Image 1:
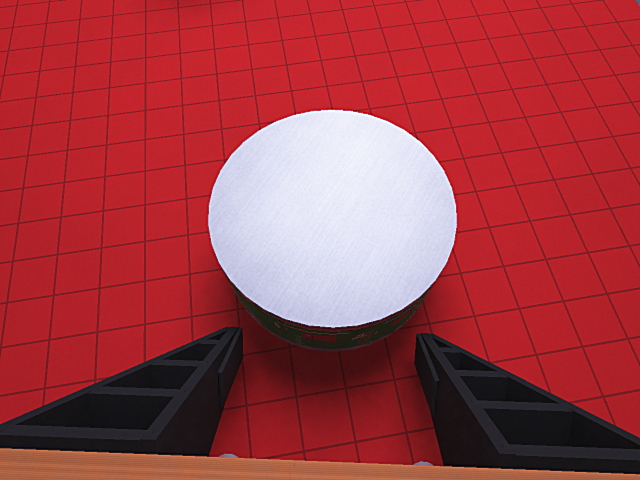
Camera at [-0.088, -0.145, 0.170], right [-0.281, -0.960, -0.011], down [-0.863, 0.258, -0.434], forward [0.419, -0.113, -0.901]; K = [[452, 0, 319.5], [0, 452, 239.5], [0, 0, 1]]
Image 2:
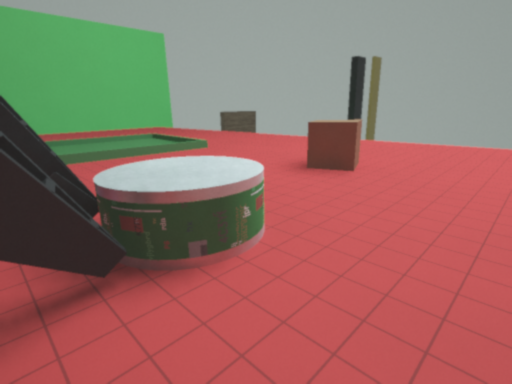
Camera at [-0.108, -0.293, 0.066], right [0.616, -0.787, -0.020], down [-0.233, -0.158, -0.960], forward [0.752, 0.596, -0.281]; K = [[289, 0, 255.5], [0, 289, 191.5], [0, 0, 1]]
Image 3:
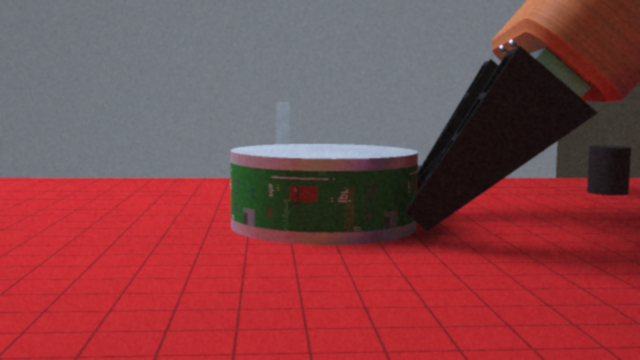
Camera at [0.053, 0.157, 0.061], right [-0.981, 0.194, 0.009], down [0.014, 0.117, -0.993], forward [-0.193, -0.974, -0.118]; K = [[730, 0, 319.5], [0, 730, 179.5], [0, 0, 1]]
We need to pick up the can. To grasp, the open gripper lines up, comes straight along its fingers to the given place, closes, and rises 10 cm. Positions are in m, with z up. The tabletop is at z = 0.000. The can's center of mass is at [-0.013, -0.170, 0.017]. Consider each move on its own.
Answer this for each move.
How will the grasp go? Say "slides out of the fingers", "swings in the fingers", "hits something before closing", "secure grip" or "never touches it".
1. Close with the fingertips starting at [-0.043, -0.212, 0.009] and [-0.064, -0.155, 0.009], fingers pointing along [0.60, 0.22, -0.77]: slides out of the fingers
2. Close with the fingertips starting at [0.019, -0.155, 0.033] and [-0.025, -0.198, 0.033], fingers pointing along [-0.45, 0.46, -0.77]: hits something before closing
